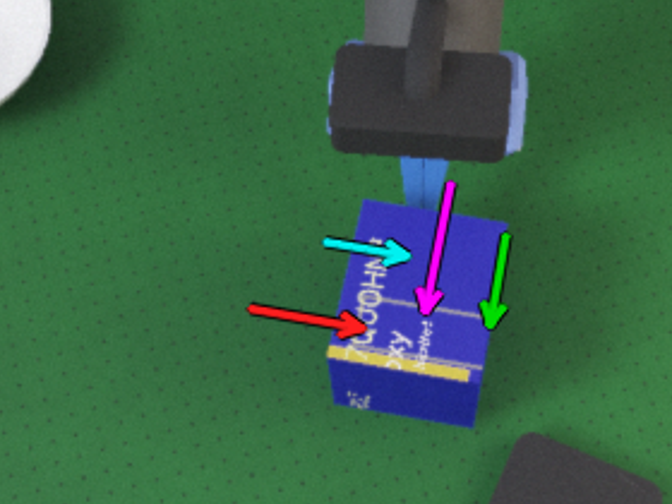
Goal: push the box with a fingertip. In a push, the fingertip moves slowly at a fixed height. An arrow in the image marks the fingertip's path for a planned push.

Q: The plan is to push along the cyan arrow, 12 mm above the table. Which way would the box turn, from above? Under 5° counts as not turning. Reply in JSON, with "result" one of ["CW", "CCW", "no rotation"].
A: {"result": "CW"}
